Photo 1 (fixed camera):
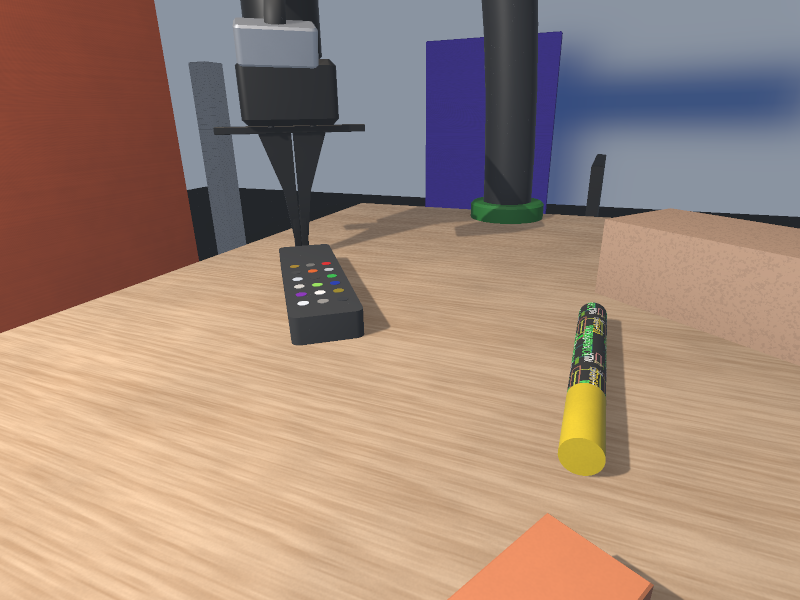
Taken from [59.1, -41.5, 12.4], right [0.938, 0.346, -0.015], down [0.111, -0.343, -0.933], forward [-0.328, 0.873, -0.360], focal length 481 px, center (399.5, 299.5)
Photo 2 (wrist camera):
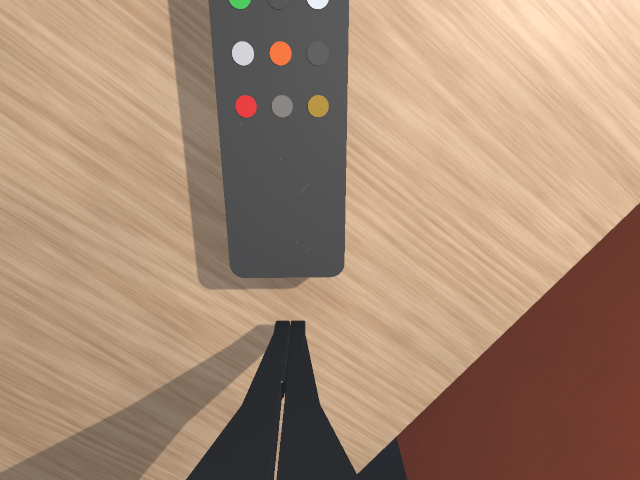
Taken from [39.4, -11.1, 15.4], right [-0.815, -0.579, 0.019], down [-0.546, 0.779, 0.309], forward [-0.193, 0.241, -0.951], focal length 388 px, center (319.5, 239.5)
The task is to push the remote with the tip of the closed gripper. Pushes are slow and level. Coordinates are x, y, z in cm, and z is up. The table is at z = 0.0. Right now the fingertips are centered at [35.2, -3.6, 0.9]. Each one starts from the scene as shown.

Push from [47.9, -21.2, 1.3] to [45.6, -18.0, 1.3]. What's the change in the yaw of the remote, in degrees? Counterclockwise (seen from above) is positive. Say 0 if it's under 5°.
0

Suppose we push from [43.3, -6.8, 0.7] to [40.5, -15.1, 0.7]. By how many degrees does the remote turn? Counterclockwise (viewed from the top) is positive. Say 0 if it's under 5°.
10

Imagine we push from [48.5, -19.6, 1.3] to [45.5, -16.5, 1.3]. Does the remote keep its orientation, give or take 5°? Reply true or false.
true

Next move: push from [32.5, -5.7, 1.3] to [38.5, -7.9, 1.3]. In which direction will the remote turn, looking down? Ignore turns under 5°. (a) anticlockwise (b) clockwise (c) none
b

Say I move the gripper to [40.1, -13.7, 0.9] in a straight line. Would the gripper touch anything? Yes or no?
Yes

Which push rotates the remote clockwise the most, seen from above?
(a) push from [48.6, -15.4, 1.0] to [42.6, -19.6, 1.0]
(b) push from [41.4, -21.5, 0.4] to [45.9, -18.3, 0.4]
(a)

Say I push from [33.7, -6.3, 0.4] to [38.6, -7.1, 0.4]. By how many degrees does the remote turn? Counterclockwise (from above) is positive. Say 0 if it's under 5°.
-12

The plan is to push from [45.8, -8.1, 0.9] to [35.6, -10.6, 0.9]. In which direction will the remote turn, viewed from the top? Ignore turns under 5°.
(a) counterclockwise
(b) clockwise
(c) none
a

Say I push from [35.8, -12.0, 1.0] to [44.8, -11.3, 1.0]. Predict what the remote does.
It slides, and turns clockwise by about 30° (seen from above).
